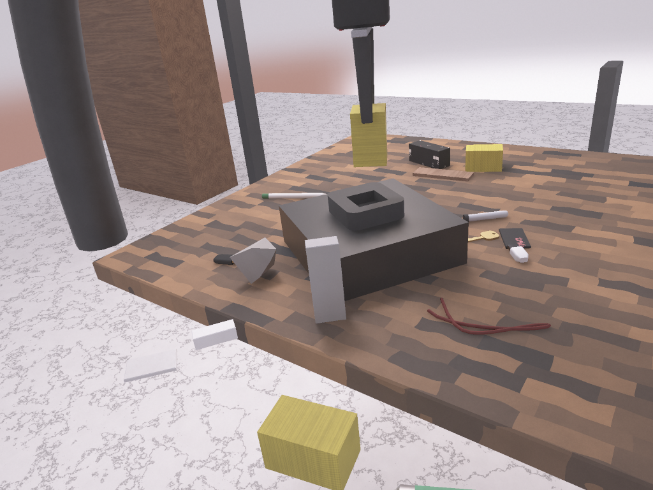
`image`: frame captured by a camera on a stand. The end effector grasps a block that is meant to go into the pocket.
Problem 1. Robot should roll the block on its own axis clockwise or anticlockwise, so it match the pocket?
anticlockwise
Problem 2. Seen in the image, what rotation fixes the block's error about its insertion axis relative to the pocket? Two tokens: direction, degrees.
anticlockwise 29
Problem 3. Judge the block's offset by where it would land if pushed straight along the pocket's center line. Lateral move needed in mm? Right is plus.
-7.2 mm
